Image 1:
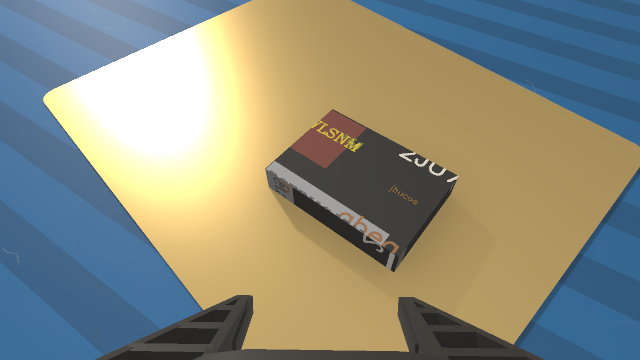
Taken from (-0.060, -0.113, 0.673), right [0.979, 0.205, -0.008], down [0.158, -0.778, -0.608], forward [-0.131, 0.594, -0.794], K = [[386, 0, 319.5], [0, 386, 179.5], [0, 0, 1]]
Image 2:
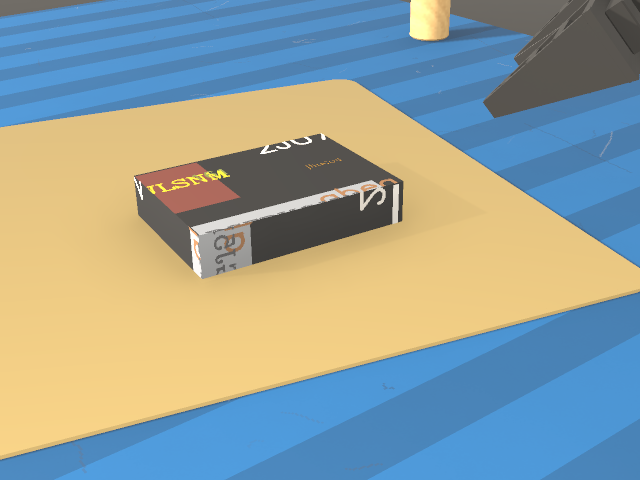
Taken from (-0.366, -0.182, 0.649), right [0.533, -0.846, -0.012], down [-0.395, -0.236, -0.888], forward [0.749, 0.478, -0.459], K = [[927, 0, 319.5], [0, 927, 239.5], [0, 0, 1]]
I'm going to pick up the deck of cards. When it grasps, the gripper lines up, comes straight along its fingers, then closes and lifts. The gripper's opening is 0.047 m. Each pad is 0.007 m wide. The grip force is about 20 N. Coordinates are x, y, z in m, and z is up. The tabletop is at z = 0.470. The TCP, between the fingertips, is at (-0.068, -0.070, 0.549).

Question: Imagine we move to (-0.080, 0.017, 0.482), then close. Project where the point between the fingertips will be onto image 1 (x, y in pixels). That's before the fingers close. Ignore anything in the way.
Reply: (333, 199)

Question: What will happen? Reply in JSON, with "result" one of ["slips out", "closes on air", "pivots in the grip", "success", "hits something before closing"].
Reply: {"result": "hits something before closing"}
